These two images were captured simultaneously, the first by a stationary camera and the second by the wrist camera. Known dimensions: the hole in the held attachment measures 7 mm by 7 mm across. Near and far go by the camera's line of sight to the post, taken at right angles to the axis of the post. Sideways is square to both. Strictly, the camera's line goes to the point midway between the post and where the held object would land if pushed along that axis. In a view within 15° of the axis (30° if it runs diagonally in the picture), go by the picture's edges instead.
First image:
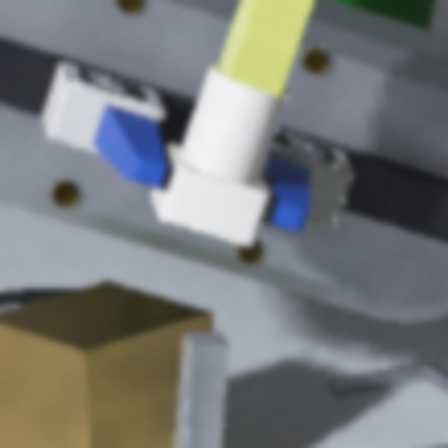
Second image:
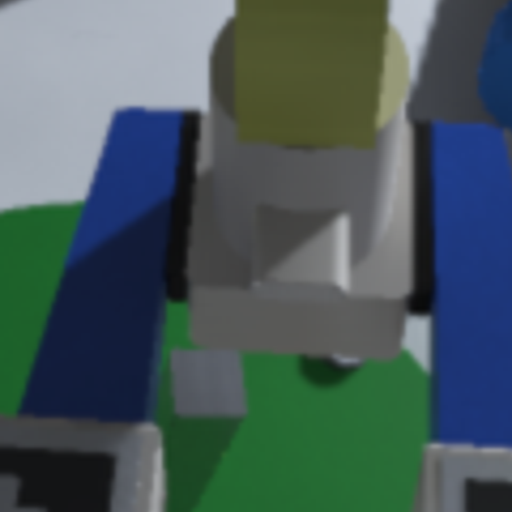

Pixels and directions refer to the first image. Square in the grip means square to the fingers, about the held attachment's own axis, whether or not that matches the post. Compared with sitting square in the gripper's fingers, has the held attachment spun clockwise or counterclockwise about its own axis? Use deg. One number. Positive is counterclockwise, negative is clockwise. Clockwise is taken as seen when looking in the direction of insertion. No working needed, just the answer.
0.0

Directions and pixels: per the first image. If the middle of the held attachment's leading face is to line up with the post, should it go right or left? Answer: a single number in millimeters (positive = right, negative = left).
3

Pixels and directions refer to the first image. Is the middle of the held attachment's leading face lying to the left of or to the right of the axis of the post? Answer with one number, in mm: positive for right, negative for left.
-3

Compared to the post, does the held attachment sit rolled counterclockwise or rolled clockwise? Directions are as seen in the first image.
clockwise

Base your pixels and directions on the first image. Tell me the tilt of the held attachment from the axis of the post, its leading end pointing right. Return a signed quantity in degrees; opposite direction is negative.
-13.6

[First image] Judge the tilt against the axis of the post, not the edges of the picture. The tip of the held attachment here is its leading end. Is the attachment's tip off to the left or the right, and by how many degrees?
The left, 13.6°

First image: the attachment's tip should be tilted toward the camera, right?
no

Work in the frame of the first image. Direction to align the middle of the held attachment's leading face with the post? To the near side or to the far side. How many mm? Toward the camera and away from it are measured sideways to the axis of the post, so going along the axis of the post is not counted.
1 mm to the far side

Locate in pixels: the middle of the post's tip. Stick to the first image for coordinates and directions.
(207, 338)

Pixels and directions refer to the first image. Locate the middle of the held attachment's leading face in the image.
(201, 221)

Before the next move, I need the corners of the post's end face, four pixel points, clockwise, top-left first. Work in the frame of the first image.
(183, 333), (220, 333), (231, 344), (193, 344)

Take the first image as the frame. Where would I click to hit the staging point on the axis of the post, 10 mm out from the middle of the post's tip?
(212, 281)

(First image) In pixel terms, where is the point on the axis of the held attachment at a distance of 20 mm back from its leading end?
(240, 108)

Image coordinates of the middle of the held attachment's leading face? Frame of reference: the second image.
(299, 265)

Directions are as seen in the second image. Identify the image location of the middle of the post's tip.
(208, 382)

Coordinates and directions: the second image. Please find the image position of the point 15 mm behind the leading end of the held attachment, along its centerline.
(304, 153)

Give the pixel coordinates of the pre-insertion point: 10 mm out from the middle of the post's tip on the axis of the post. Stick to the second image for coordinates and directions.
(234, 327)

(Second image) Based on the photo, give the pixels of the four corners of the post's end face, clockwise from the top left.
(169, 348), (239, 350), (247, 416), (175, 415)

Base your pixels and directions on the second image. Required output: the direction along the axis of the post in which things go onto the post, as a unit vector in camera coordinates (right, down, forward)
[-0.20, 0.60, 0.77]

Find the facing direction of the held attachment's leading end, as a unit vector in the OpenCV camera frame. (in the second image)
[0.04, 0.62, 0.78]

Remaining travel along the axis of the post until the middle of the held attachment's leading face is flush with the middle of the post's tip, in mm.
20 mm

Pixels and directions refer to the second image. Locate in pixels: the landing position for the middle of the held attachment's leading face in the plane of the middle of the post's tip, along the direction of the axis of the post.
(239, 381)

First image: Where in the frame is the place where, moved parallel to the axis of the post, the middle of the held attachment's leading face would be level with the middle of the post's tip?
(190, 338)
